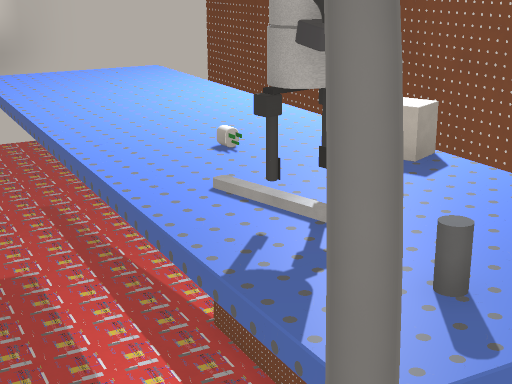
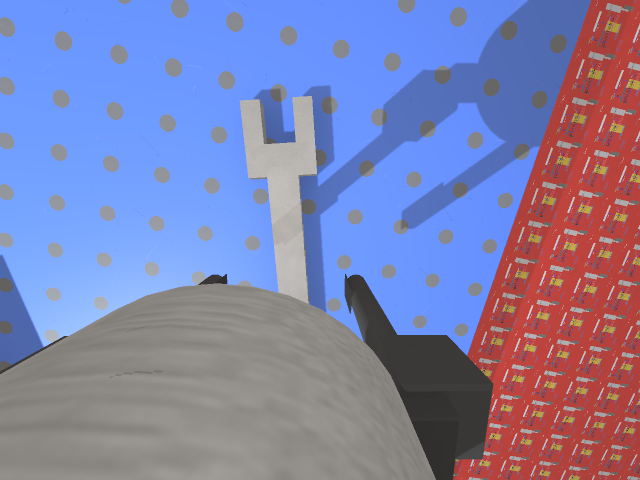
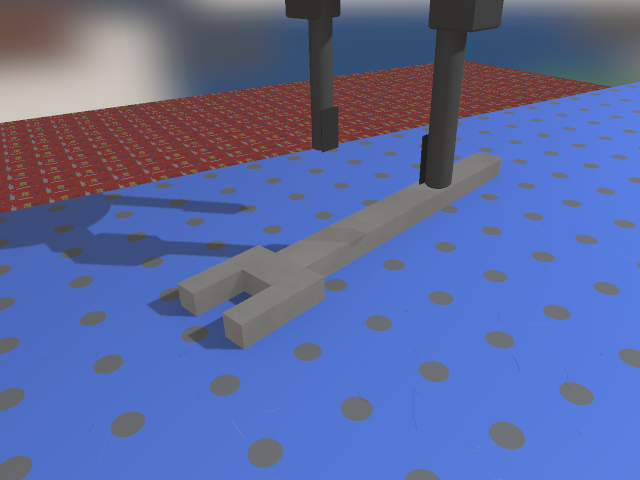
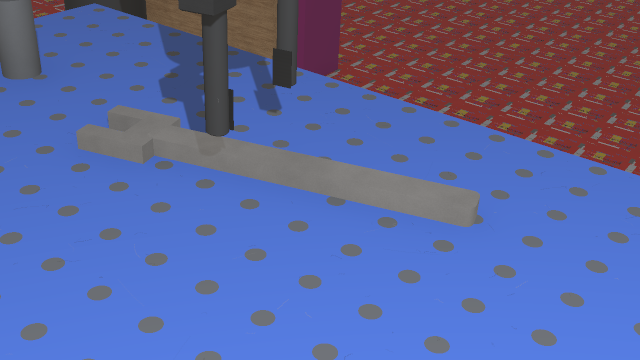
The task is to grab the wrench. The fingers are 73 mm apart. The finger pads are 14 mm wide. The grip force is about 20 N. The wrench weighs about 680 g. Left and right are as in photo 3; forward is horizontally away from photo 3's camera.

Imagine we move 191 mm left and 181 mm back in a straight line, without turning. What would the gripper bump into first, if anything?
The plastic cylinder
